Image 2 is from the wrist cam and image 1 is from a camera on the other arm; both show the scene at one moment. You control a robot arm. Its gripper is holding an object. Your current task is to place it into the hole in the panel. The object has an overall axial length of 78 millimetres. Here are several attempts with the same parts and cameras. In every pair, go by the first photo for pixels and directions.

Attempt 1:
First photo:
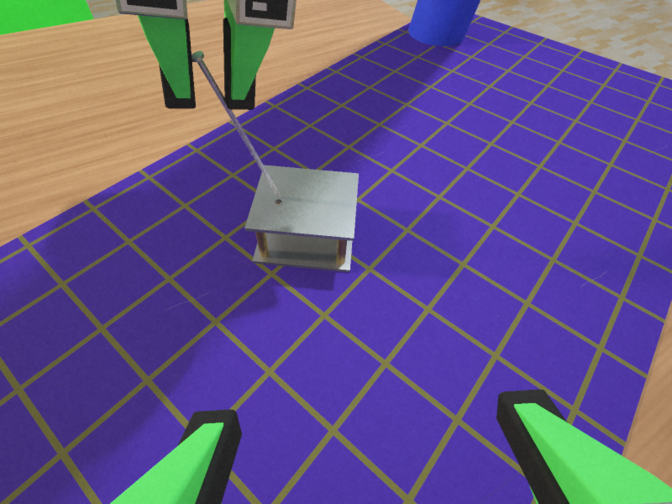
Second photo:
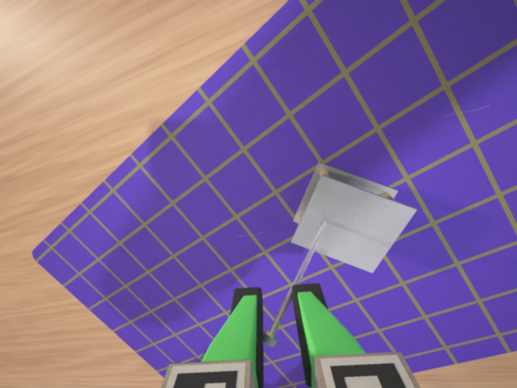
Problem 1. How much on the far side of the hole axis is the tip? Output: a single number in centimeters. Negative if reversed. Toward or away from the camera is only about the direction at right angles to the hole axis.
0.26

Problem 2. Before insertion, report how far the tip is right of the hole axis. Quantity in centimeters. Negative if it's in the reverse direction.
0.10

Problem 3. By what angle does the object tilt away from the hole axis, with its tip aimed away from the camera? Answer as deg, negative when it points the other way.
3

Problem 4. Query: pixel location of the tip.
[280, 197]

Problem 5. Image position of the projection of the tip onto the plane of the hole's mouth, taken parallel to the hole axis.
[280, 198]

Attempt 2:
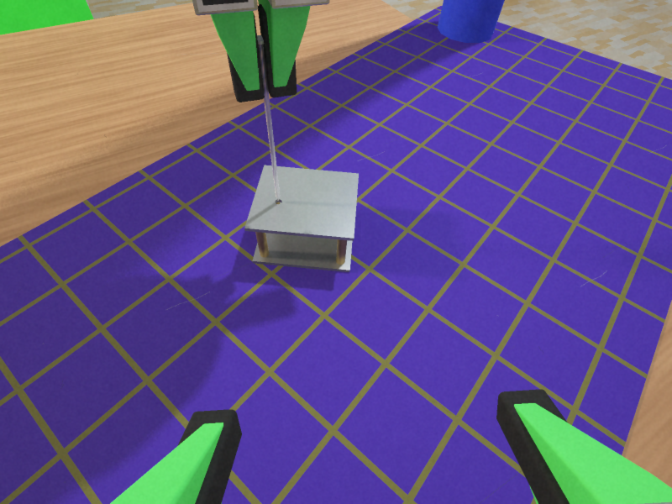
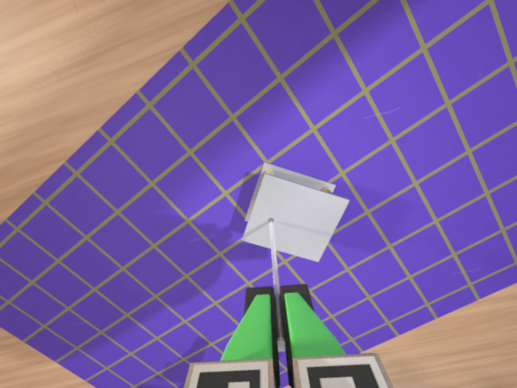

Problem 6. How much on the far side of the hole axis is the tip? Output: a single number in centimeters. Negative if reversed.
0.00

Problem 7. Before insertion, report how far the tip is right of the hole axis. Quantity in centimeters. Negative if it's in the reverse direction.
0.00

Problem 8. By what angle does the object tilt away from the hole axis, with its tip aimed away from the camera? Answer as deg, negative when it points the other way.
0

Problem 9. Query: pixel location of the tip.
[278, 200]

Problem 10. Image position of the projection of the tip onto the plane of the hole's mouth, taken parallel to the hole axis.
[278, 201]

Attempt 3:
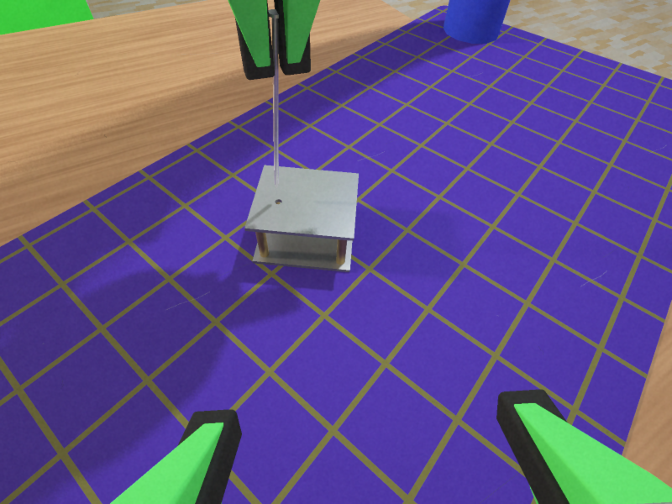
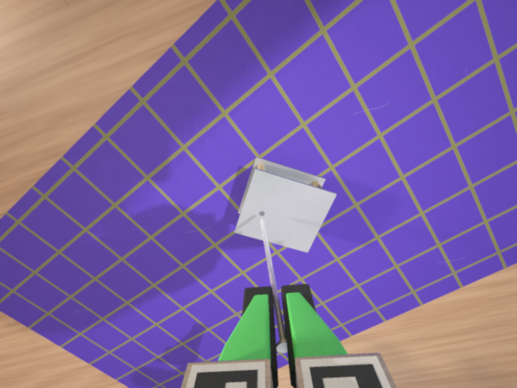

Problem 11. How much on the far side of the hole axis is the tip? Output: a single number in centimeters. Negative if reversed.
0.13

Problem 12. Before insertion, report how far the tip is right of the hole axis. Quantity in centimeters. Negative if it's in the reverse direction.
-0.02

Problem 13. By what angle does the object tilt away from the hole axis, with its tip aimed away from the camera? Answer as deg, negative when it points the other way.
-1

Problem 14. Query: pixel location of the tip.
[276, 188]

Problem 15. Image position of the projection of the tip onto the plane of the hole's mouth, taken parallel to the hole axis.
[277, 199]

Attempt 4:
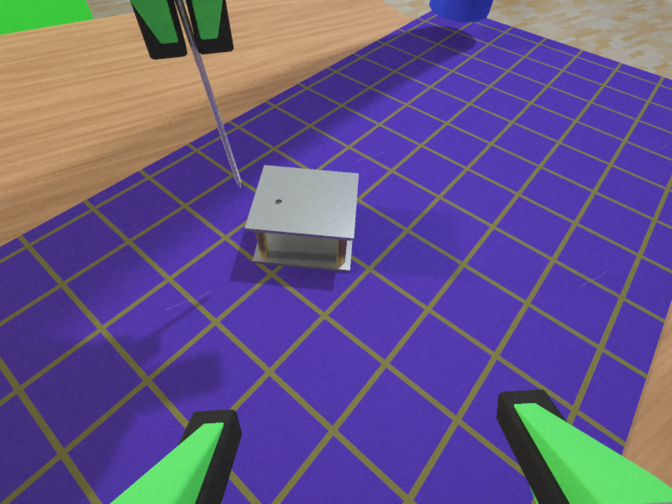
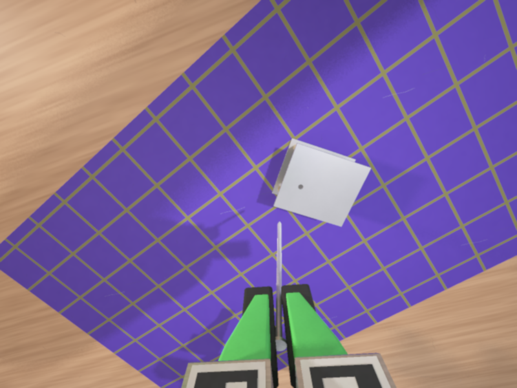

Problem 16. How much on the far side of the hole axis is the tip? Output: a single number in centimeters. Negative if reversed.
-1.37

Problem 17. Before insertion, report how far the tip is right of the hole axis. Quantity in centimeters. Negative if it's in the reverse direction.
-1.61

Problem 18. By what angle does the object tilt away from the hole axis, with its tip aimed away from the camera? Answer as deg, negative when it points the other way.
1

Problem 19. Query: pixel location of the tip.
[240, 187]

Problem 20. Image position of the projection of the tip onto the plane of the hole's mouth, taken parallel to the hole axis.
[249, 226]

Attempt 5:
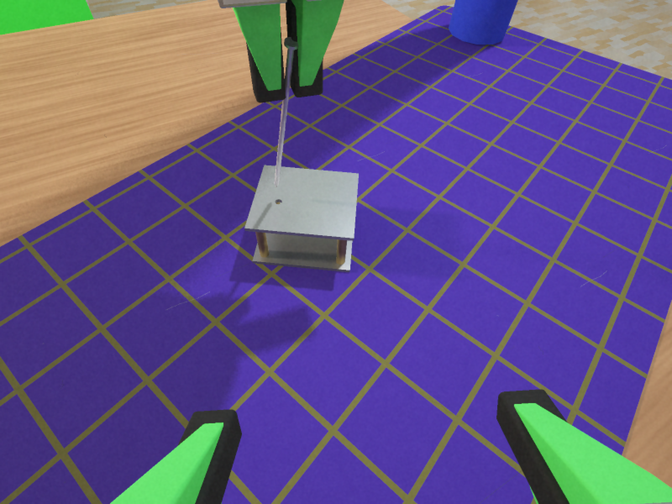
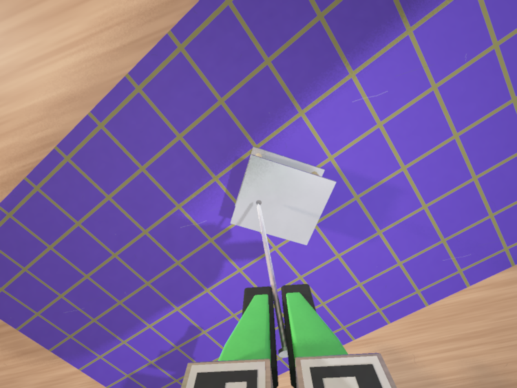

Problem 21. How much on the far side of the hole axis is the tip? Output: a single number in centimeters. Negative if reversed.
0.25

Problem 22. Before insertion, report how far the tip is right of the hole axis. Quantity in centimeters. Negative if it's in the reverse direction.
-0.04

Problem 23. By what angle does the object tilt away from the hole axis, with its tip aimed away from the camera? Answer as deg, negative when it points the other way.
12

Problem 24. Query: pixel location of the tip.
[276, 187]

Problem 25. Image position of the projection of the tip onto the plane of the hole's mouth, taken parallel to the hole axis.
[277, 198]

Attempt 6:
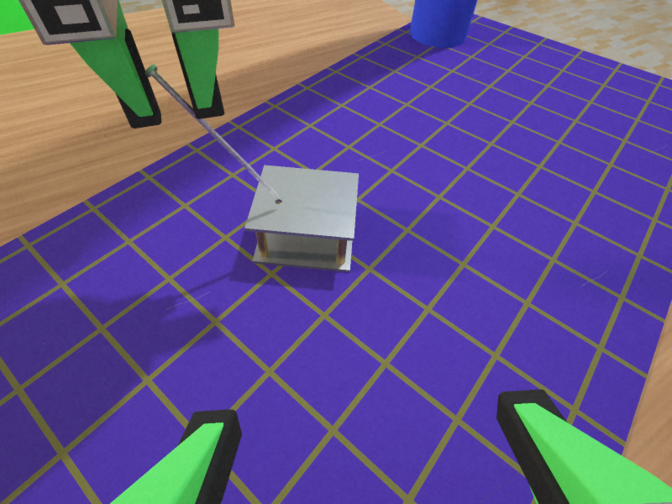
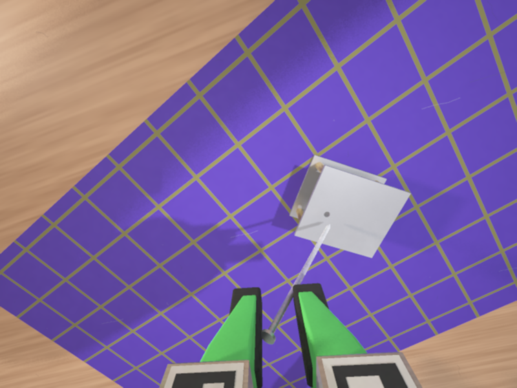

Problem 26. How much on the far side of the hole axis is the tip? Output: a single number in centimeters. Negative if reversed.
-0.36

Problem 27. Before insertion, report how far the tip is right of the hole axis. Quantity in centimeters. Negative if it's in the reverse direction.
0.08

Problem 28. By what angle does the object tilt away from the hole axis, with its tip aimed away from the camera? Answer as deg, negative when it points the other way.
3

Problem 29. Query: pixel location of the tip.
[279, 199]

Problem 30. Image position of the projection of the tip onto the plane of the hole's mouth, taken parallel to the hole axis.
[280, 206]
